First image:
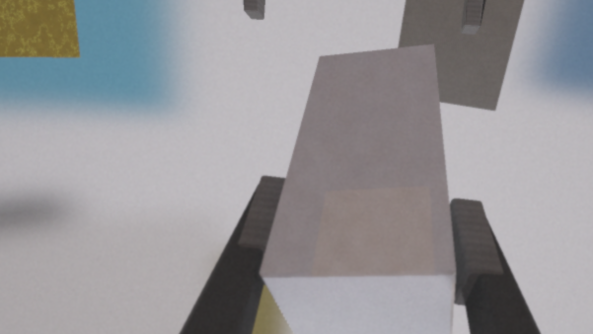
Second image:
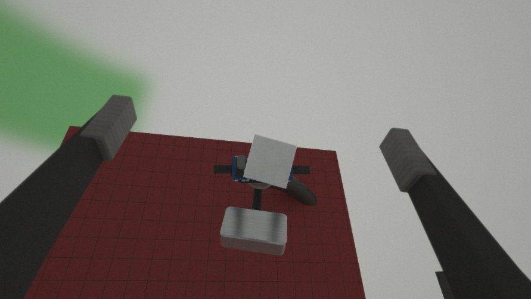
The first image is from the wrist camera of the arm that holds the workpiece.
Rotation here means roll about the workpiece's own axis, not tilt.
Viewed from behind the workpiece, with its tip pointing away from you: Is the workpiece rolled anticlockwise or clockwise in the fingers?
anticlockwise
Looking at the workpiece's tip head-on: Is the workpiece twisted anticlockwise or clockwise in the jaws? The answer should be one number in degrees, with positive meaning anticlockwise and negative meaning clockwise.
-15
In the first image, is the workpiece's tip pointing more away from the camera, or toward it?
away
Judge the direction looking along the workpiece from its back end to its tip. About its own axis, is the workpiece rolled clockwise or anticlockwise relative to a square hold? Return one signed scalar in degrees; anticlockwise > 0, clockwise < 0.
15
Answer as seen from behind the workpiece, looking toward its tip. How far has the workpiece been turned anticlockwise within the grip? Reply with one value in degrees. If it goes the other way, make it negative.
15
